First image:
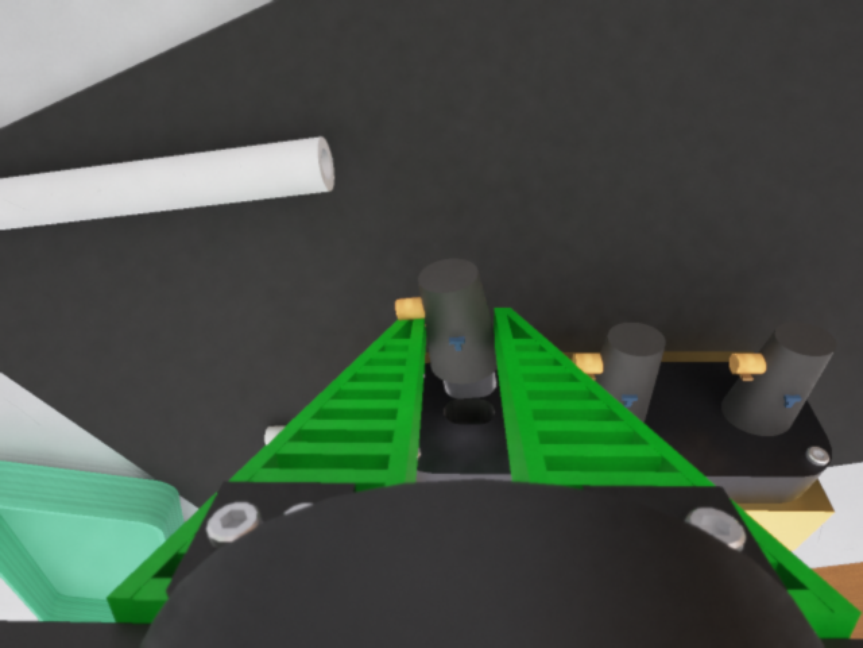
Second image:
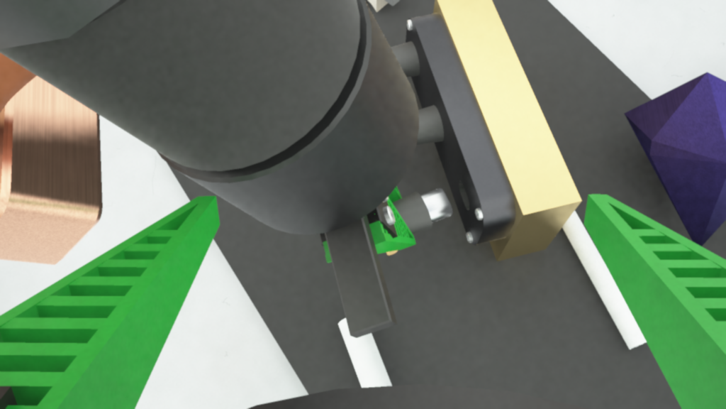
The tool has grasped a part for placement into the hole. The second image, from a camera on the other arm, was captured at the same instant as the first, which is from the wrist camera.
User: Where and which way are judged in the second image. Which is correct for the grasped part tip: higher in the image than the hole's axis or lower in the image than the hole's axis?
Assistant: Lower
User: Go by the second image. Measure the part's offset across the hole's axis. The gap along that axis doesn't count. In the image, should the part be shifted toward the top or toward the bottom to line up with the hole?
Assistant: Toward the top
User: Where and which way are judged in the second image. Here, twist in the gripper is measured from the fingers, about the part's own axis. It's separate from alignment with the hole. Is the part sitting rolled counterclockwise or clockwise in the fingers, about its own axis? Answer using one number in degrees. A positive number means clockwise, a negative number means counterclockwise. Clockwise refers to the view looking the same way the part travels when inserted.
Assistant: 0
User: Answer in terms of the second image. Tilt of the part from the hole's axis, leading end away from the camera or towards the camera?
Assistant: Away
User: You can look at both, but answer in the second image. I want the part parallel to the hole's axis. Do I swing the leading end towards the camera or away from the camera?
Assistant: Towards
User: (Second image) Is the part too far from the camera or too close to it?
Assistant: Too far from the camera, by 2.5 mm.
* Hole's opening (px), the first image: [469, 411]
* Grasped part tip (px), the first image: [470, 386]
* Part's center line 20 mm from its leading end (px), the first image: [460, 336]
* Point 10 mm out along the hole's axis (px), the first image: [470, 388]
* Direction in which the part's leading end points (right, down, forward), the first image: [0.18, 0.68, 0.71]
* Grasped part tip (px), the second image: [445, 201]
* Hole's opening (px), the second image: [464, 195]
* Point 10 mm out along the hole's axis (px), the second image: [442, 200]
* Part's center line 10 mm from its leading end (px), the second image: [425, 209]
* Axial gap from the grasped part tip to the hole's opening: 7.8 mm
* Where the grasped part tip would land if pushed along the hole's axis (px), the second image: [463, 197]
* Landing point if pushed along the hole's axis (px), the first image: [470, 403]
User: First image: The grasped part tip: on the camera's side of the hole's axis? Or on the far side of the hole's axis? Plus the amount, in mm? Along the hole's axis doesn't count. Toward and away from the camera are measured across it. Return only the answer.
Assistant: 2.6 mm to the far side
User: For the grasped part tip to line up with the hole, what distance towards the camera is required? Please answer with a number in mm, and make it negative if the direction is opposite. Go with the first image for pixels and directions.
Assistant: +2.6
